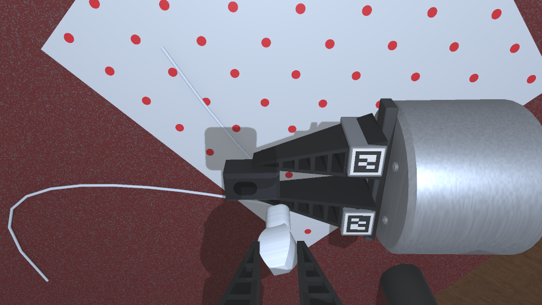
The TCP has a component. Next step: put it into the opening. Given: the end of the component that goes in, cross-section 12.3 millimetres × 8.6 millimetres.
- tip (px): [277, 210]
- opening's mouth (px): [245, 188]
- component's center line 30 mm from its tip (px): [279, 261]
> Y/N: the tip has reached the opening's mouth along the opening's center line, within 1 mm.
no
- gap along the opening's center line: 10.7 mm
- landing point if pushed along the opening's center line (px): [277, 197]
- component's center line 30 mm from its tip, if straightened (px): [278, 256]
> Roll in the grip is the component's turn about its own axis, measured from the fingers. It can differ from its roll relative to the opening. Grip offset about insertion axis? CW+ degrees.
-19°
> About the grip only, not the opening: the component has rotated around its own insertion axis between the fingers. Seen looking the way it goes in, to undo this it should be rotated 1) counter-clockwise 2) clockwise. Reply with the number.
2
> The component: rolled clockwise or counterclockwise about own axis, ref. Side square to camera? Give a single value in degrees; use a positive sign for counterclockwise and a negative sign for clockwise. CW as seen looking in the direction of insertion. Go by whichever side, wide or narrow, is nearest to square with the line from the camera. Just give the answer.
+19
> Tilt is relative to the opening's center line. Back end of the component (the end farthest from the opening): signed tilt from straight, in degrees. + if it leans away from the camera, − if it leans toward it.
7°
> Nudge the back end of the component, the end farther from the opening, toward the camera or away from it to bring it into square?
Toward the camera
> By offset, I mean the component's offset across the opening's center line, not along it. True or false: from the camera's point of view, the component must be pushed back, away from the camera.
False
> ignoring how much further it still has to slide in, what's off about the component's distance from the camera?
it's too far
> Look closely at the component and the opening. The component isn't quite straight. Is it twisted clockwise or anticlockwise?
anticlockwise
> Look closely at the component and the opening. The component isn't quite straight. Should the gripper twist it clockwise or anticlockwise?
clockwise
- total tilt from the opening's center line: 7°
